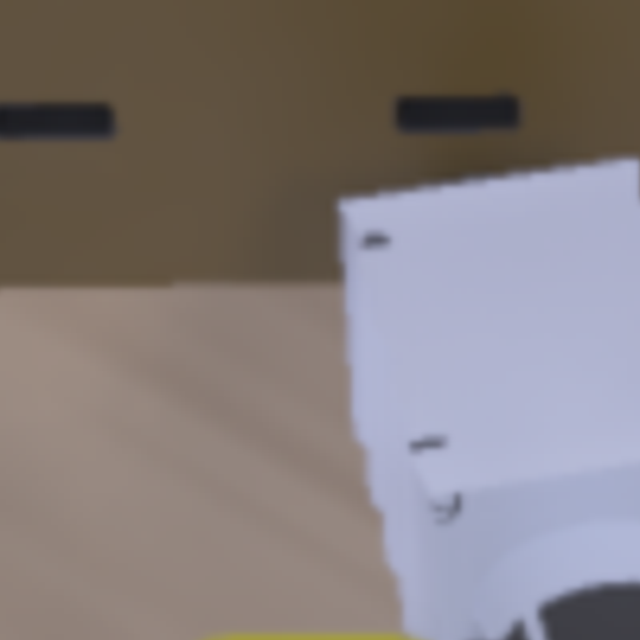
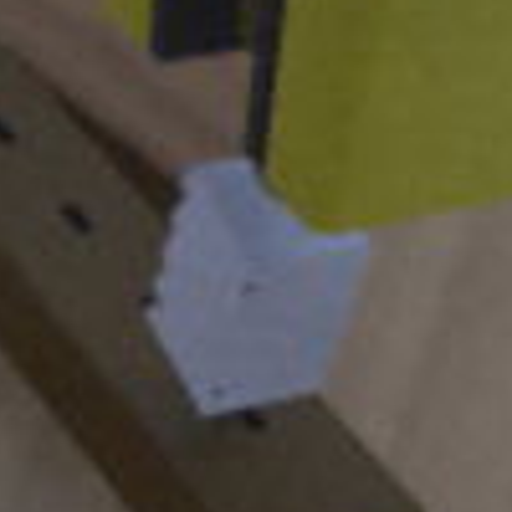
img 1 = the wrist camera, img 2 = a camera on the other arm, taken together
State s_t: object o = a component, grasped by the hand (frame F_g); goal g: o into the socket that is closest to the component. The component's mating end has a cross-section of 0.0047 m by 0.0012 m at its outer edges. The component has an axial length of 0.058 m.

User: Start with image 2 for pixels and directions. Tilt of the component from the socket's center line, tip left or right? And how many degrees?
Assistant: Left, 8 degrees
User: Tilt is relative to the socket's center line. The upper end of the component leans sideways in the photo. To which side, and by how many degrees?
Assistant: Right, 8°
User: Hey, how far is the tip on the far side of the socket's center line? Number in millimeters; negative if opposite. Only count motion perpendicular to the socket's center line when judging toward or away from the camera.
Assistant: -2
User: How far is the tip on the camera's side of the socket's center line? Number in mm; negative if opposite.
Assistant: 2
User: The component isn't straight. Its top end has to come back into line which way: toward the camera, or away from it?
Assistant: away
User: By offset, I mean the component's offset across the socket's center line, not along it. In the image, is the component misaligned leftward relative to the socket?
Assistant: Yes
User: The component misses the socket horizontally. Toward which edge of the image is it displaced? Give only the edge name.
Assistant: left
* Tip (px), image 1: (458, 181)
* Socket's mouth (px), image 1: (457, 114)
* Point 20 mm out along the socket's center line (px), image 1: (430, 425)
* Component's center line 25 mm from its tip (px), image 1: (579, 568)
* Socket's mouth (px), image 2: (246, 412)
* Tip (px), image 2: (215, 415)
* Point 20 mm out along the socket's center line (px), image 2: (270, 220)
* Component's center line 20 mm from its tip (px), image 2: (265, 256)
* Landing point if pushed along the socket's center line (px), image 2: (215, 419)
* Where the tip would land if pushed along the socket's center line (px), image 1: (459, 174)
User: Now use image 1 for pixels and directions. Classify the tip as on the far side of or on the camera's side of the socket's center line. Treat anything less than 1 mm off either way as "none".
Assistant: Far side
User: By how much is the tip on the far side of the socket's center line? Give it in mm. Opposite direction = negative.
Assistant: 3
